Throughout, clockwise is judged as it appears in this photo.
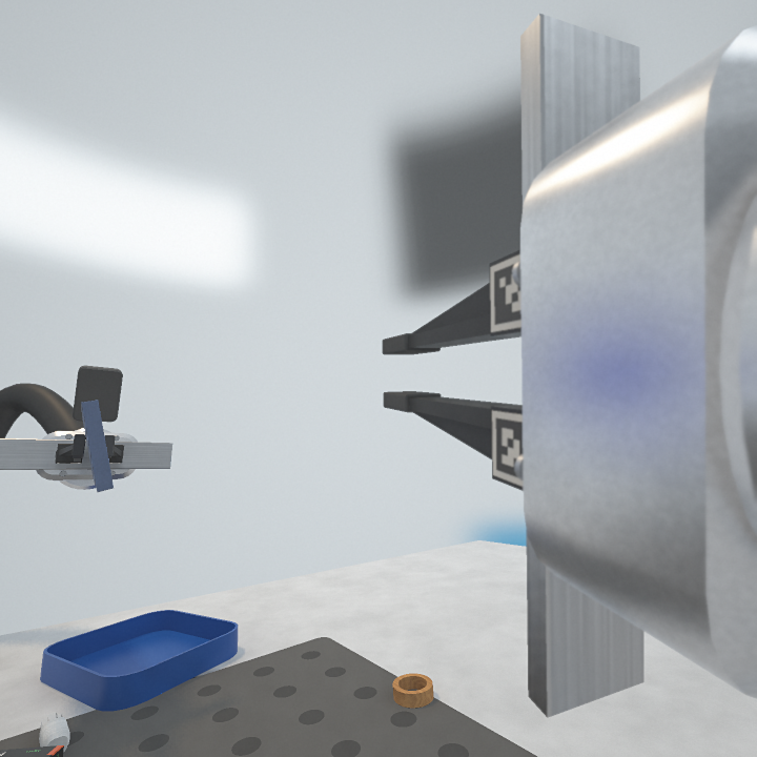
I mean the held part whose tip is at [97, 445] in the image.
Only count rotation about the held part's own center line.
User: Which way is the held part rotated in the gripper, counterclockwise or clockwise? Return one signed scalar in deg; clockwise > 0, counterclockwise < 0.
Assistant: -15
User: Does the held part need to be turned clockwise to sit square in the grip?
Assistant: Yes
